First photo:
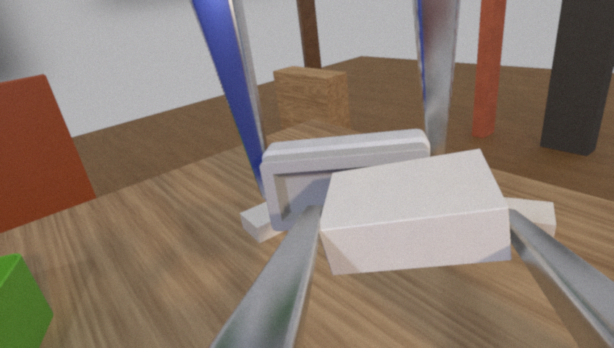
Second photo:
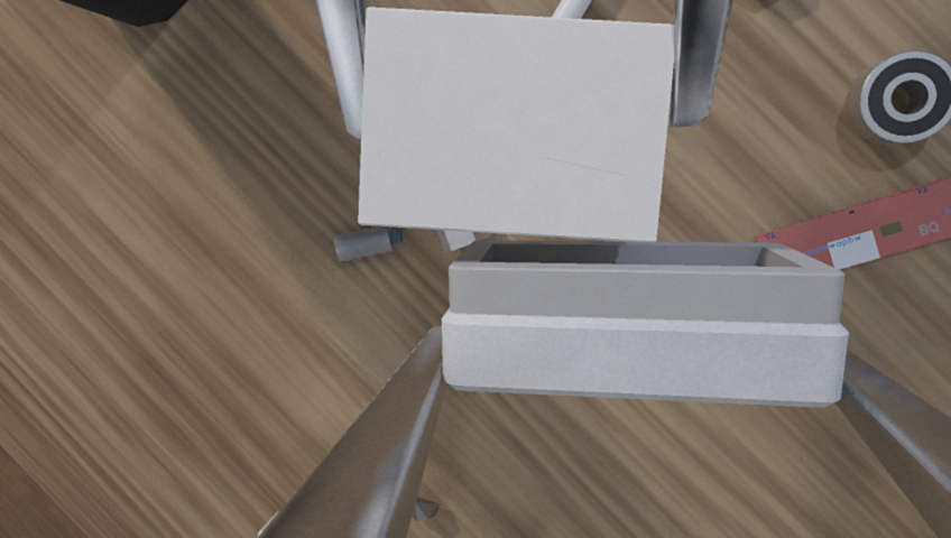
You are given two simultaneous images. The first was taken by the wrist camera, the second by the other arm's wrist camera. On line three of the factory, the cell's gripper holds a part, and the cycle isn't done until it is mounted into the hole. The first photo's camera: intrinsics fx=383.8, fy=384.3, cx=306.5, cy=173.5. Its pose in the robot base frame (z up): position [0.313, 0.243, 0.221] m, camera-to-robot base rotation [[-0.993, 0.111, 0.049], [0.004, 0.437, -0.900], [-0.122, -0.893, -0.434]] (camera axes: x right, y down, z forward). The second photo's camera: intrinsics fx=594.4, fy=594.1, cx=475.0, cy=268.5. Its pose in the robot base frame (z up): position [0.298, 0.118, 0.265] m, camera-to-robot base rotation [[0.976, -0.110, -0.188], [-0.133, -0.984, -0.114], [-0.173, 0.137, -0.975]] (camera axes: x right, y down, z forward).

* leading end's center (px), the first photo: [406, 182]
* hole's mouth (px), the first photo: [344, 193]
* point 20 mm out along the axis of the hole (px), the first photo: [342, 217]
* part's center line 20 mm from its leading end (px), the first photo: [408, 211]
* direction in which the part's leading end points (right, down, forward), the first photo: [0.18, -0.48, 0.86]
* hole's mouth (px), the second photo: [628, 253]
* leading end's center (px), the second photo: [505, 231]
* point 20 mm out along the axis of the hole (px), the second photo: [632, 152]
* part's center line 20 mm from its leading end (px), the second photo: [512, 127]
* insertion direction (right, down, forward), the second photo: [0.01, 0.98, 0.20]
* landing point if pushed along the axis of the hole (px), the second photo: [505, 257]
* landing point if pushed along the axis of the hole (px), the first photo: [405, 177]

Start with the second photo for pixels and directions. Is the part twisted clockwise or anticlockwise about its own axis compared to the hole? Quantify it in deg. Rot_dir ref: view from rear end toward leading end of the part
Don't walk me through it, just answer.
7° anticlockwise

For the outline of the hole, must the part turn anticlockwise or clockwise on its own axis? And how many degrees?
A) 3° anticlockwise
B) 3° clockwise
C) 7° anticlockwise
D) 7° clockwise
D

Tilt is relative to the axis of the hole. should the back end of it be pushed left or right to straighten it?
left

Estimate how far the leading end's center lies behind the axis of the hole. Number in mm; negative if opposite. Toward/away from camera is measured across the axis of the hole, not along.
-5.6

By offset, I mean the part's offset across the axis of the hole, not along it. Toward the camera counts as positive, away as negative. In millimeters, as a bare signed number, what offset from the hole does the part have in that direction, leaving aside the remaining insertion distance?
5.6

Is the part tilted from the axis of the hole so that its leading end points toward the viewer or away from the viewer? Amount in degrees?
5° toward

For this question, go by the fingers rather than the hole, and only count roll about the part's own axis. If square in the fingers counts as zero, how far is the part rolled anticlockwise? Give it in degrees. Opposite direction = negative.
13

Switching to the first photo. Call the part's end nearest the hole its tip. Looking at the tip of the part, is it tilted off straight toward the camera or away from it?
Toward

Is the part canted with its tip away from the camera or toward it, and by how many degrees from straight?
Tip toward the camera, 5°
